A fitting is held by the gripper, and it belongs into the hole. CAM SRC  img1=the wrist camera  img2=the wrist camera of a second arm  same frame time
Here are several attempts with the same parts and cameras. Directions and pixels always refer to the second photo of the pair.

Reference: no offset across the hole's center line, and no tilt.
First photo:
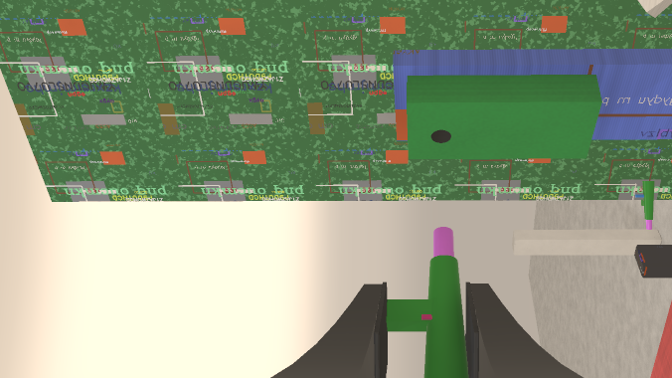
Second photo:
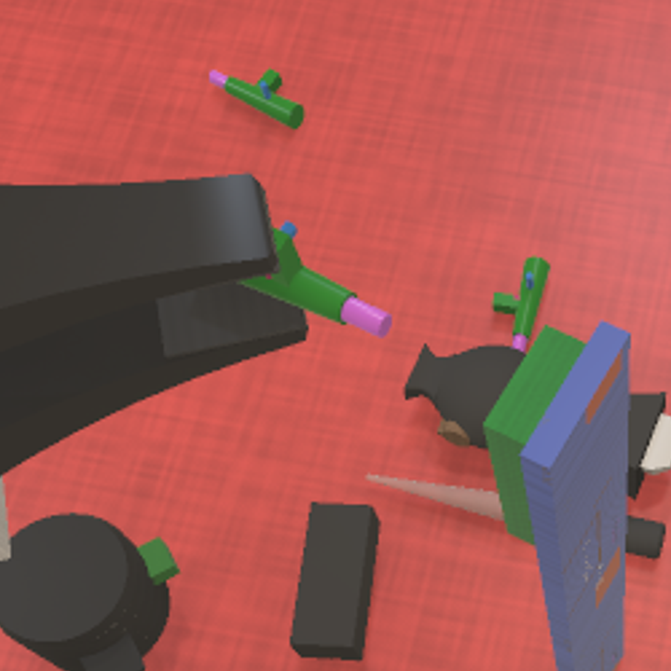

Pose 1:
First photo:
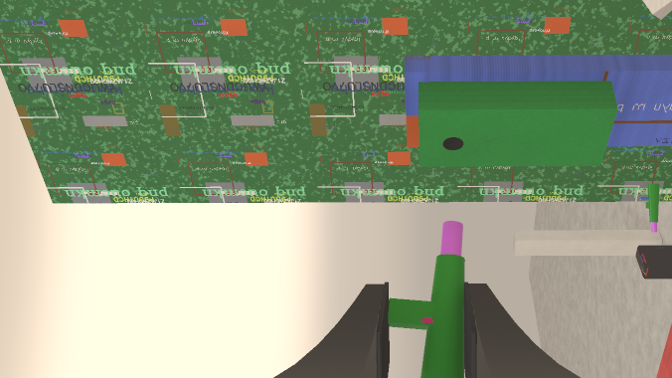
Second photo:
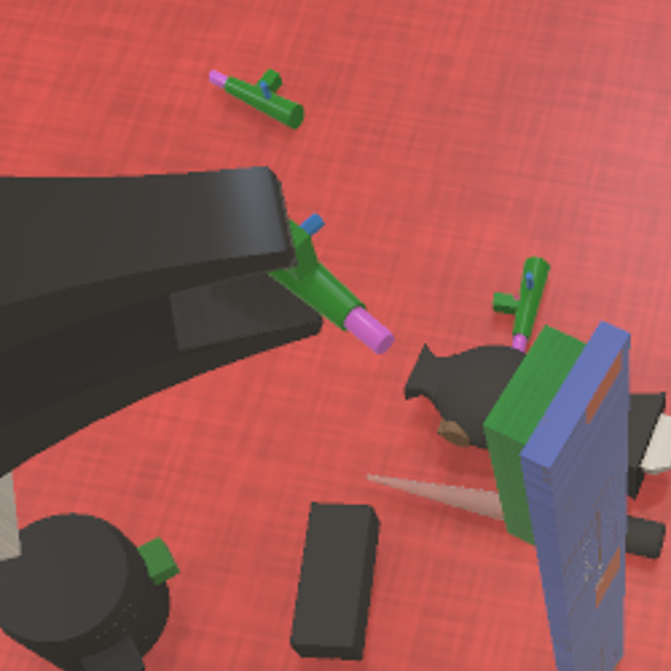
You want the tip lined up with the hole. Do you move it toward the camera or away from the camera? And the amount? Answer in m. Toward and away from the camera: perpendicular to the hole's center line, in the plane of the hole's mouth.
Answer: away, 0.002 m
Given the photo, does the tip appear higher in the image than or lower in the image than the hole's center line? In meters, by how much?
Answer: lower, 0.003 m
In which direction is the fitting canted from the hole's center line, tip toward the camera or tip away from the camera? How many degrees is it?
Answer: toward, 1 deg

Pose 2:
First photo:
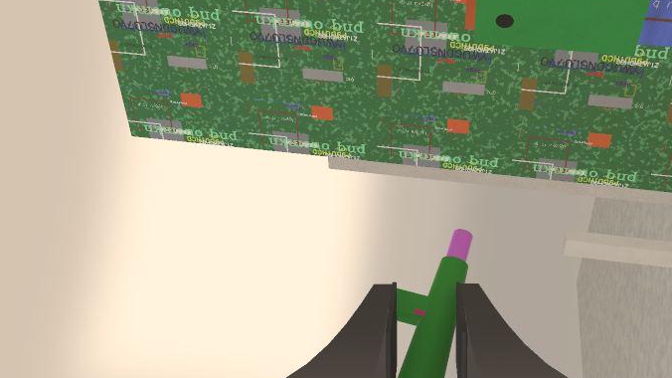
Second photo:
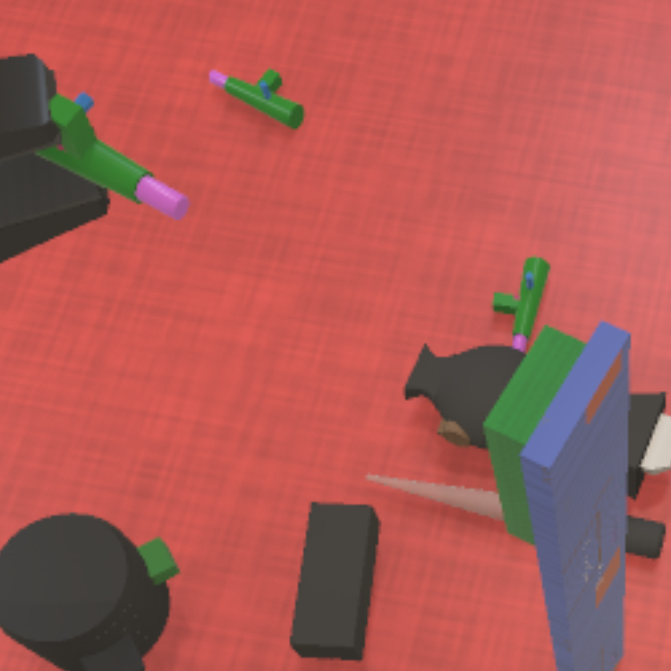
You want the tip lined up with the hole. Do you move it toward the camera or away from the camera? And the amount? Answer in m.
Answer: away, 0.003 m
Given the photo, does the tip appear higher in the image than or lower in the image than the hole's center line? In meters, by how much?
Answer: higher, 0.003 m
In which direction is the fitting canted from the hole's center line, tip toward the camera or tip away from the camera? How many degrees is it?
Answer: away, 7 deg

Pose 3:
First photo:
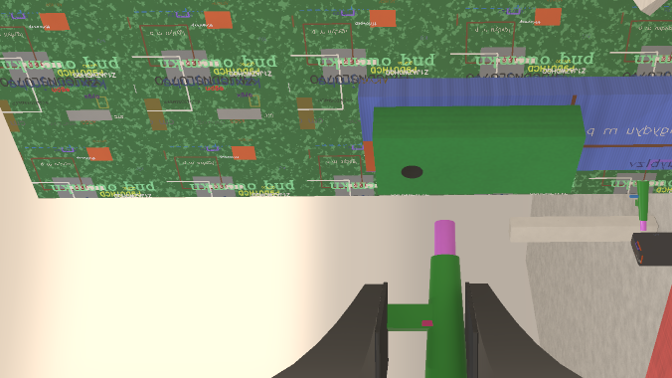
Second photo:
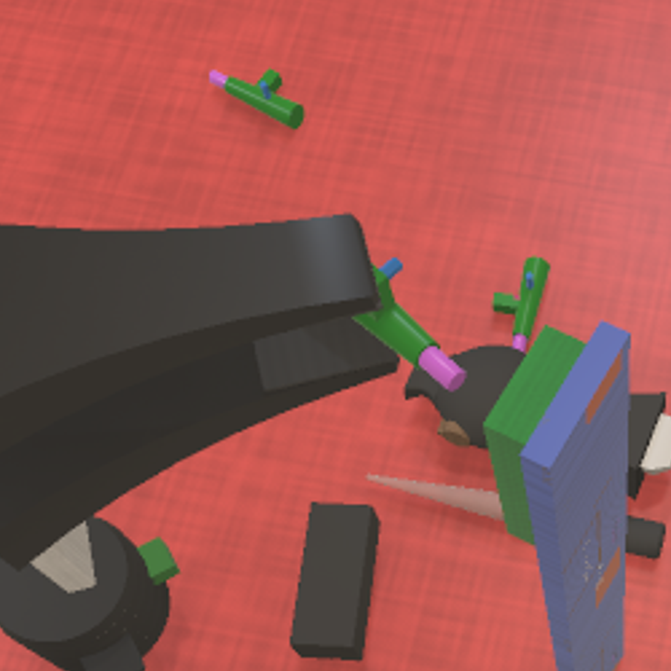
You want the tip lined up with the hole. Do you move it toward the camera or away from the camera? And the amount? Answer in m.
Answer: toward, 0.006 m
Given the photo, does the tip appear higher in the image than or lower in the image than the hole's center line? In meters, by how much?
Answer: lower, 0.003 m
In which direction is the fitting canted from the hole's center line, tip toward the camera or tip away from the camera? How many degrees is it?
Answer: toward, 6 deg

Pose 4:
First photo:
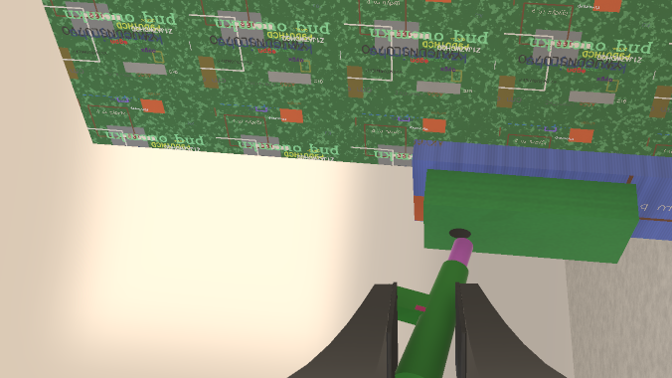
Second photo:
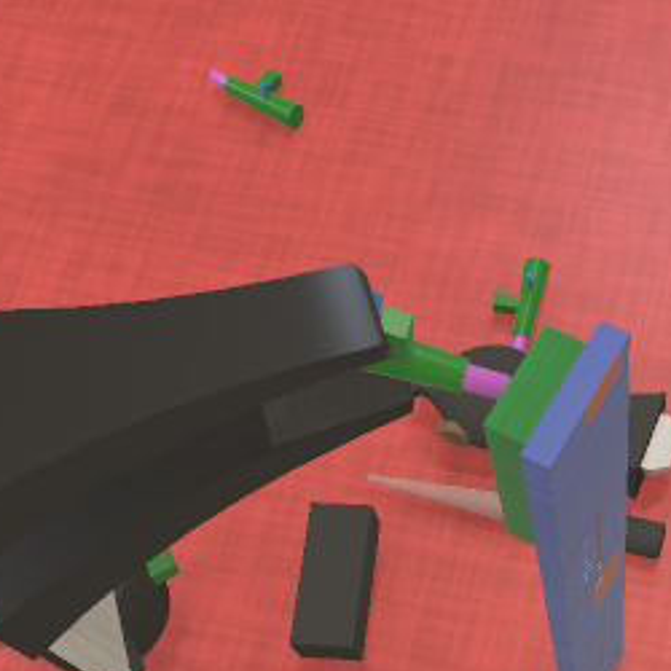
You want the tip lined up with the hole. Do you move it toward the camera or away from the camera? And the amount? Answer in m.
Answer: toward, 0.001 m
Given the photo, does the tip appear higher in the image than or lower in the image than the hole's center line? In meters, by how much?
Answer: lower, 0.001 m
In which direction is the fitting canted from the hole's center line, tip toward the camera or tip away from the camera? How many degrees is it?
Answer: away, 17 deg

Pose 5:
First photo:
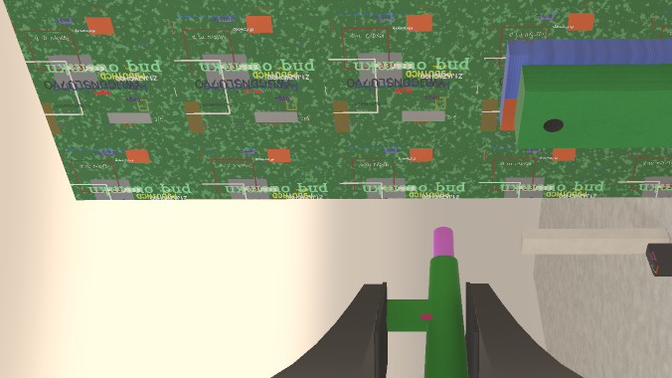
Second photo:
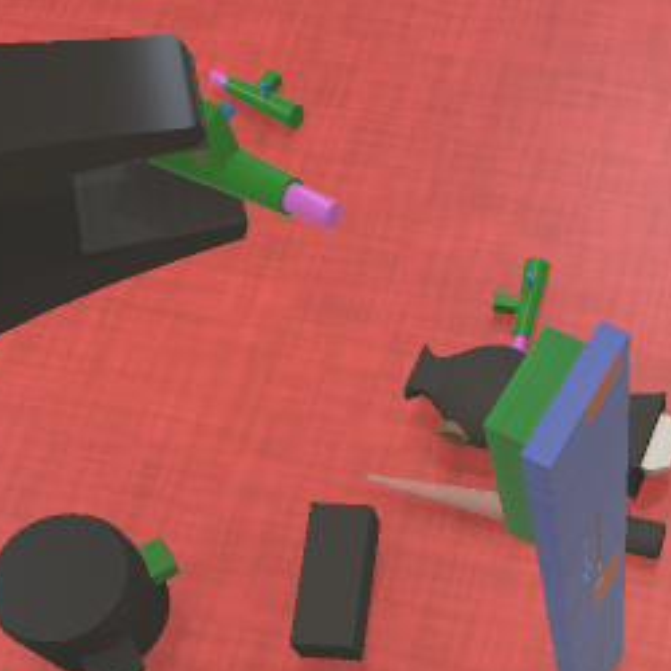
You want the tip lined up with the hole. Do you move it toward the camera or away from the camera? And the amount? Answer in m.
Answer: away, 0.023 m
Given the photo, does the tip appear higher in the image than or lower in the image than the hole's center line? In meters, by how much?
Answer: higher, 0.011 m
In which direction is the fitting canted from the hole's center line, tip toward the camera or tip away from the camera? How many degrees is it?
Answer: 0 deg
